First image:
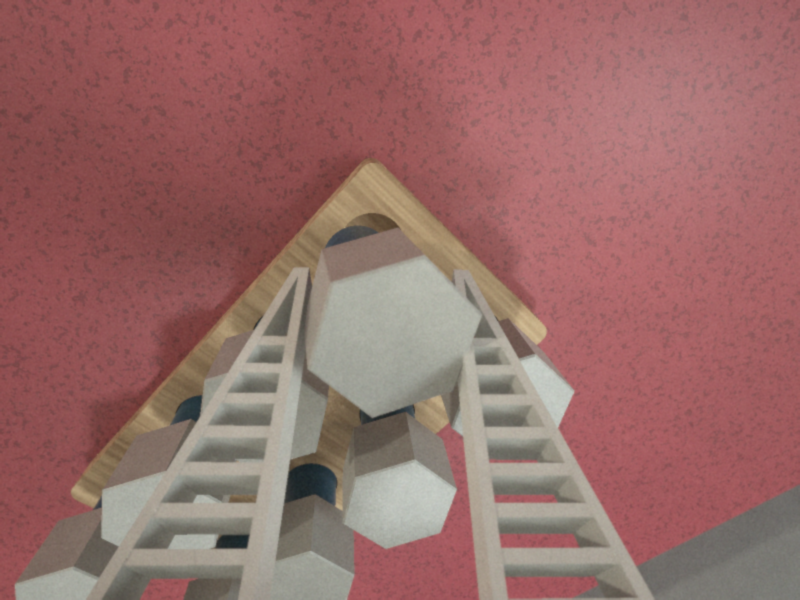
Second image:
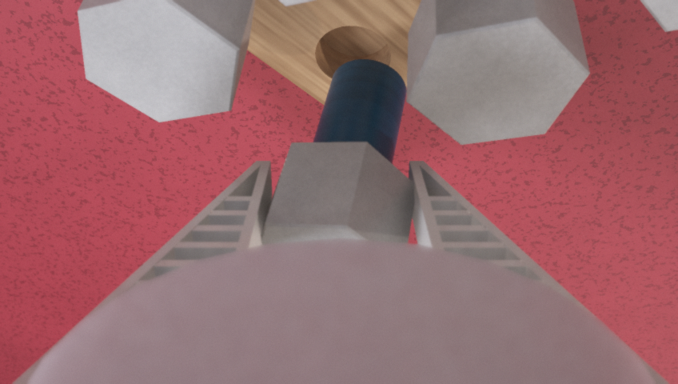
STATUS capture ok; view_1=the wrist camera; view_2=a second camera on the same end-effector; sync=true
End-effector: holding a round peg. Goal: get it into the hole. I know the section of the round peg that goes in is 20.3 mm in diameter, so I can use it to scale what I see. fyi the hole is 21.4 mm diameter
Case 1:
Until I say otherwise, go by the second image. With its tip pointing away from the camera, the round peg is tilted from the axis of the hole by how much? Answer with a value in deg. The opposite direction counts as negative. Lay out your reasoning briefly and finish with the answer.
If it were straight, the round peg would be seen about 43° from end-on
It's seen about 45° from end-on
Its back end leans 45 - 43 = 2° away from the camera, so its tip points toward the camera
So: -2
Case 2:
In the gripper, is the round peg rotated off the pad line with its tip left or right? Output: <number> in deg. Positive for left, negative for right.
-12
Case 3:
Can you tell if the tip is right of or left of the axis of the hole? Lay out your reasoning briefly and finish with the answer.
Tip at (370, 83), hole at (352, 56)
Gap along the axis ≈ 10.8 mm
Pushed straight in, it lands at (372, 56)
Its miss has a component of 19.3 px right
Scale that way ≈ 3.56 px/mm
Offset = 19.3 / 3.56 = 5.4 mm
So: Right
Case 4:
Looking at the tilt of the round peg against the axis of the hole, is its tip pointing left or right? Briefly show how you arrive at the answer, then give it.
Tip at (370, 83)
50 mm back along its center line: (331, 237)
If it were straight, that would be at (357, 238)
The difference has a component of 26.1 px left
At about 4.47 px/mm, that's 26.1 / 4.47 = 5.8 mm
Its back end leans asin(5.8 / 50) = 7° that way, so its tip points right
So: Right
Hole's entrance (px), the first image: (372, 245)
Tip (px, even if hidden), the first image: (356, 257)
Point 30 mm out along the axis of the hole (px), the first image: (378, 277)
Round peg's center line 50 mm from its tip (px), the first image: (389, 325)
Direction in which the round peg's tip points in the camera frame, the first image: [-0.22, -0.37, 0.90]
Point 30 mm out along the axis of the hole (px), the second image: (344, 135)
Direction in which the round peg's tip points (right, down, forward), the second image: [0.20, -0.79, 0.58]
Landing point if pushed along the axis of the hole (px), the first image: (355, 247)
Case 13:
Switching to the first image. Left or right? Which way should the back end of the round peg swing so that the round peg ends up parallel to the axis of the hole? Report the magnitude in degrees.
Left, 7°
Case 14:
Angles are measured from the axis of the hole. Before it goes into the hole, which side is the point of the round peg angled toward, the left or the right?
It's angled toward the left.
